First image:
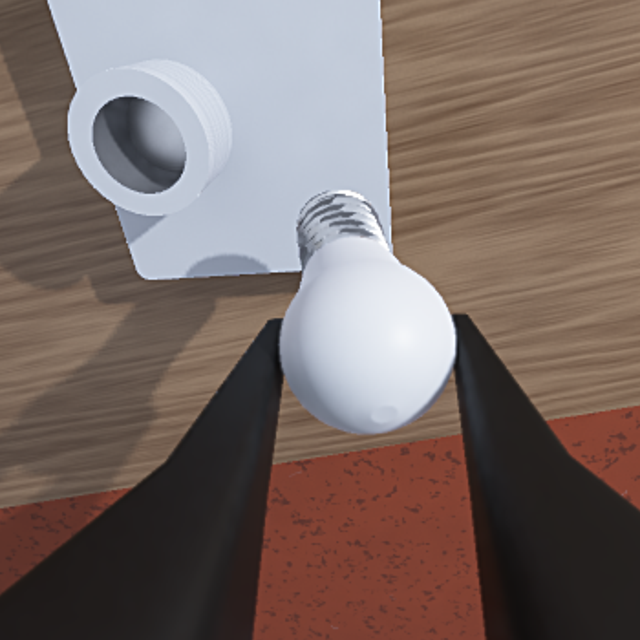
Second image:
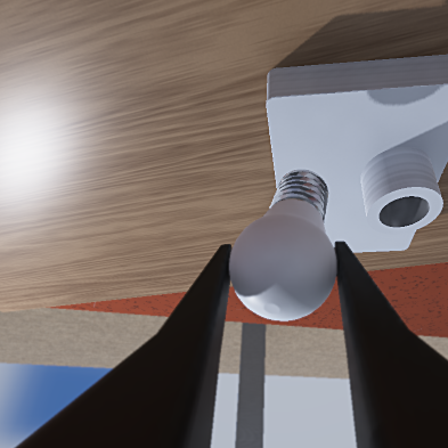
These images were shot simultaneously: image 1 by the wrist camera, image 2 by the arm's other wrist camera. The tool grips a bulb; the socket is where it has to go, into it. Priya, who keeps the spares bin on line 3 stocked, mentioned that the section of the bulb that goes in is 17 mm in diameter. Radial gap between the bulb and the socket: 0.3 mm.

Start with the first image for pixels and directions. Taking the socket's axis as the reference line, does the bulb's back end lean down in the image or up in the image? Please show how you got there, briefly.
Leading end at (337, 225)
30 mm back along its center line: (362, 326)
If it were straight, that would be at (324, 291)
The difference has a component of 38.8 px down in the image
At about 5.59 px/mm, that's 38.8 / 5.59 = 6.9 mm
Its back end leans asin(6.9 / 30) = 13° that way, so its leading end points up in the image
So: down

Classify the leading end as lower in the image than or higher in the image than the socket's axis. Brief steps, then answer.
Leading end at (337, 225), socket at (139, 147)
Gap along the axis ≈ 2.5 mm
Pushed straight in, it lands at (337, 221)
Its miss has a component of 73.5 px down in the image
Scale that way ≈ 5.17 px/mm
Offset = 73.5 / 5.17 = 14.2 mm
So: lower

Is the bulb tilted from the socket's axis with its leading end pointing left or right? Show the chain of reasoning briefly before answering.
Leading end at (337, 225)
30 mm back along its center line: (362, 326)
If it were straight, that would be at (324, 291)
The difference has a component of 36.3 px right
At about 6.27 px/mm, that's 36.3 / 6.27 = 5.8 mm
Its back end leans asin(5.8 / 30) = 11° that way, so its leading end points left
So: left

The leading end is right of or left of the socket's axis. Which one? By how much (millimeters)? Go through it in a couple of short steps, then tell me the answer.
Leading end at (337, 225), socket at (139, 147)
Gap along the axis ≈ 2.5 mm
Pushed straight in, it lands at (337, 221)
Its miss has a component of 189.0 px right
Scale that way ≈ 5.03 px/mm
Offset = 189.0 / 5.03 = 37.6 mm
So: right, 37.6 mm

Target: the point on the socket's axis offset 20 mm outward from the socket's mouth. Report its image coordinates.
(93, 174)

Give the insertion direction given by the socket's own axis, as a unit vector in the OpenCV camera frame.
[0.02, -0.55, 0.83]

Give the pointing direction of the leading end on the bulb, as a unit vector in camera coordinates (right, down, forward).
[-0.17, -0.72, 0.67]

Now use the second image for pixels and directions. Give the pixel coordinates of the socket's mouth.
(403, 212)

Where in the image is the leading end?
(303, 191)

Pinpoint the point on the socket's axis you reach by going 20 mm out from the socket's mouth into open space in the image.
(414, 259)

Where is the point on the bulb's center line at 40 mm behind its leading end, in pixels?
(279, 281)

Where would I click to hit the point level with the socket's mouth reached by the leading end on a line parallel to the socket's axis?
(303, 185)
